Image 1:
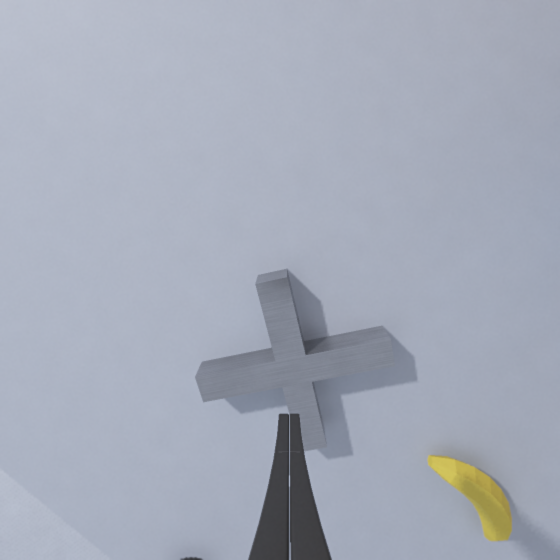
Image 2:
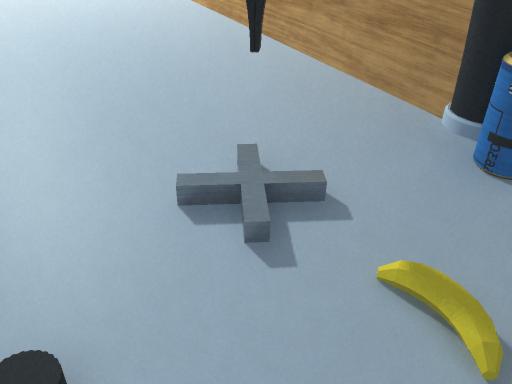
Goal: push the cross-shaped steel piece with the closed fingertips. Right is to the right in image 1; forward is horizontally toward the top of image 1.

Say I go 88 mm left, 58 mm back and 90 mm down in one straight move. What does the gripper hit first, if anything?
Nothing
